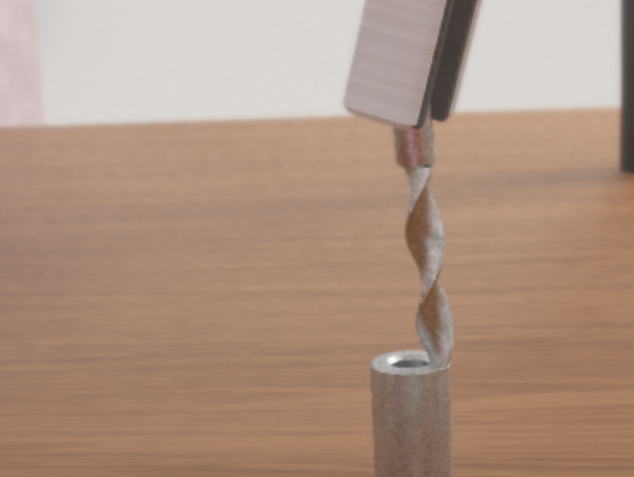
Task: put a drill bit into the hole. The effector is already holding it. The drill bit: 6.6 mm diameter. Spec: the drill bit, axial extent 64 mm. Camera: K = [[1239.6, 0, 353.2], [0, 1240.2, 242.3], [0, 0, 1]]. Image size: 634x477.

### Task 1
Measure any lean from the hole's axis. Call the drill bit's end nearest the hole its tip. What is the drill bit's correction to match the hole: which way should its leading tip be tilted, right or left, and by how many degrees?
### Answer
Left, 5 degrees

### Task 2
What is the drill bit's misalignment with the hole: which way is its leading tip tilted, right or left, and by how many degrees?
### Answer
Right, 5 degrees

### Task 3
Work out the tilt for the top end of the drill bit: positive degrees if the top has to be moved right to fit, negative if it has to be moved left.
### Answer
+5°

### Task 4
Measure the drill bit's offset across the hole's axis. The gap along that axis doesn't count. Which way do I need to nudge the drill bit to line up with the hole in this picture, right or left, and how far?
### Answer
Left, 5 mm

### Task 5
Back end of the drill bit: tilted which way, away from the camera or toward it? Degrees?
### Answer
Toward the camera, 9°

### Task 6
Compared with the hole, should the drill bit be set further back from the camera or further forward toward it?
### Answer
Further back
